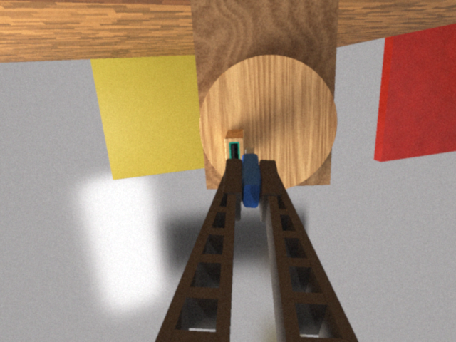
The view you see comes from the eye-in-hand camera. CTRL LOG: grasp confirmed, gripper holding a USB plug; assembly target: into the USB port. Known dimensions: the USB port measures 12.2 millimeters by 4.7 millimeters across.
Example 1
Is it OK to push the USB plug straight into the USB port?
Not yet. Tilt the USB plug's back end 8° toward the top of the picture, pivoting on its tip. Twist it 5° anticlockwise, as seen from its back end. Move the USB plug 8.8 mm to the left. Then push it straight in.
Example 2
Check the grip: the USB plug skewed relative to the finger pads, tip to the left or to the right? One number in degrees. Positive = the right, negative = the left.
0
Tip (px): (249, 157)
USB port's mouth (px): (234, 152)
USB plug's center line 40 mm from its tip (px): (251, 191)
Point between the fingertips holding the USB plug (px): (250, 172)
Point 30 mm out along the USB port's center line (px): (232, 166)
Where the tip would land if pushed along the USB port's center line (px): (248, 152)
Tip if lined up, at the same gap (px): (234, 157)
